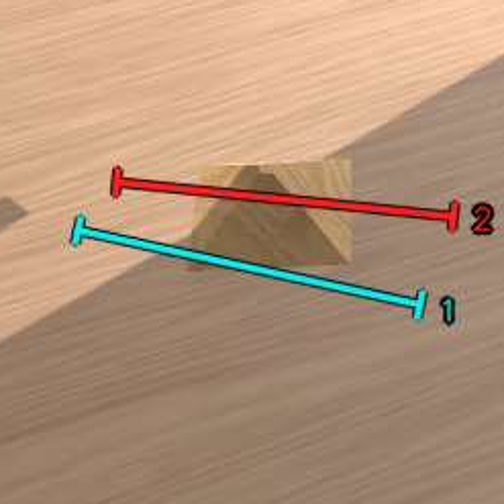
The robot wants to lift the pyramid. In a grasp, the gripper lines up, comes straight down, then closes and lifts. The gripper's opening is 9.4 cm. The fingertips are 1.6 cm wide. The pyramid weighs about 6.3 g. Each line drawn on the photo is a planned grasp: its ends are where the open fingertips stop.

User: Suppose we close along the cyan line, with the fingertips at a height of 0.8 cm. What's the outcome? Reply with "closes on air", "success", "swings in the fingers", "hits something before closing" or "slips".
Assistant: closes on air
